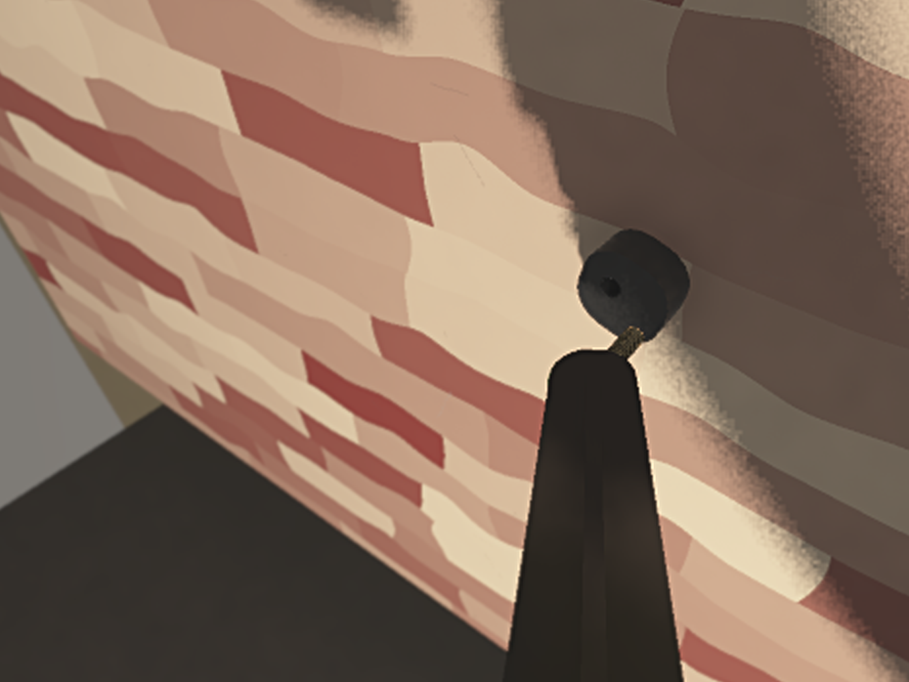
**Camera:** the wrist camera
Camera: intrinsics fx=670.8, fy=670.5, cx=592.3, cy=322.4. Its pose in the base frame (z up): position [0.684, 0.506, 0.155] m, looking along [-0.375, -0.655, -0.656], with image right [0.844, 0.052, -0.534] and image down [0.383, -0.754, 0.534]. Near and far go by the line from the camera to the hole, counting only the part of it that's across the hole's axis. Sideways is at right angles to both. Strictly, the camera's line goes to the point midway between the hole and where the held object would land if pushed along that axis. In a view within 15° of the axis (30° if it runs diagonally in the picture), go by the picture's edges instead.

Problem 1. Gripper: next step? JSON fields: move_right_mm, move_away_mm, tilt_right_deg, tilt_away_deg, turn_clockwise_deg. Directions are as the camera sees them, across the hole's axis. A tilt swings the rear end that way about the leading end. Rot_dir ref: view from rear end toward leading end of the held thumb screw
{"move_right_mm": -14.2, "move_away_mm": 15.1, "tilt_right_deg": 0, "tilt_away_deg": 0, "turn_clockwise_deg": 0}
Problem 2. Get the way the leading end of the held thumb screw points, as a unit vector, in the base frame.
[0.00, 0.00, -1.00]
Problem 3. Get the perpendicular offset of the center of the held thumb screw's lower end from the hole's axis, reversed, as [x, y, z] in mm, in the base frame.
[-19.7, -6.5, 0.0]
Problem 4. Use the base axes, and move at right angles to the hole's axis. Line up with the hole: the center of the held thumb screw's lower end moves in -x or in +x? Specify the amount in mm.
19.7 mm -x
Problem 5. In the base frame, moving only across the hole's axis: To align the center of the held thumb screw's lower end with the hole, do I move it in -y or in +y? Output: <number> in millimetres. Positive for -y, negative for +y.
6.5
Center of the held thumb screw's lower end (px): (634, 335)
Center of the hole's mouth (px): (610, 287)
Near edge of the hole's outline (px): (615, 281)
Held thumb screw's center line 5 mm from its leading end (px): (625, 346)
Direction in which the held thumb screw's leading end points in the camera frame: [0.53, -0.53, 0.66]
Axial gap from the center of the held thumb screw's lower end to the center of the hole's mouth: 21.0 mm
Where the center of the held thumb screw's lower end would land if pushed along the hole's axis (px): (671, 294)
